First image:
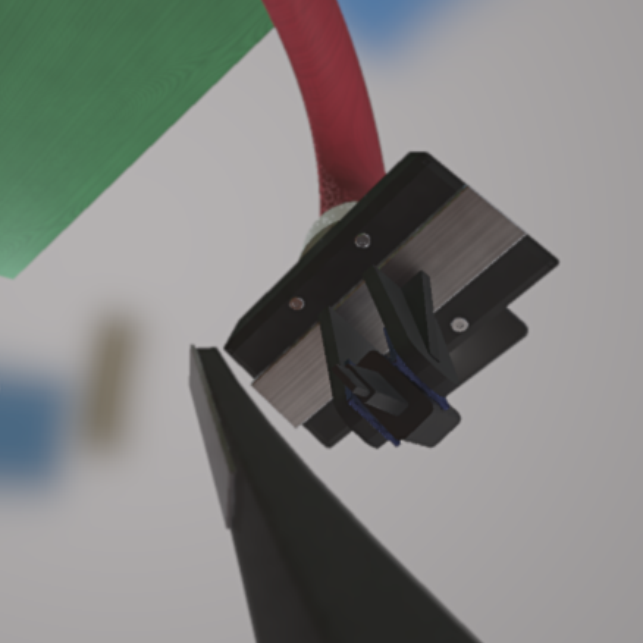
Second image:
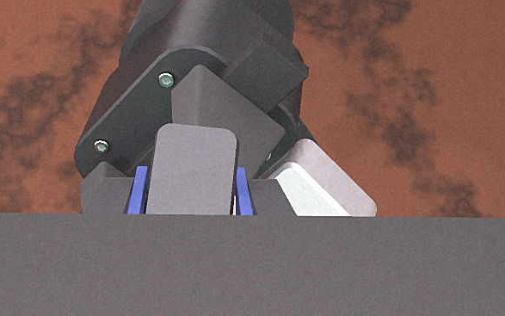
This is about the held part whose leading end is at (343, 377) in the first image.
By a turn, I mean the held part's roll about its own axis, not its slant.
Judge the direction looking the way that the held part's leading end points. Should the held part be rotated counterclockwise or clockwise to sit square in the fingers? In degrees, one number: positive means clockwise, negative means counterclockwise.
-5.9

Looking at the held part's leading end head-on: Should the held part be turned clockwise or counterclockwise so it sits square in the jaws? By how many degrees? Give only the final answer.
Clockwise, 5.9 degrees
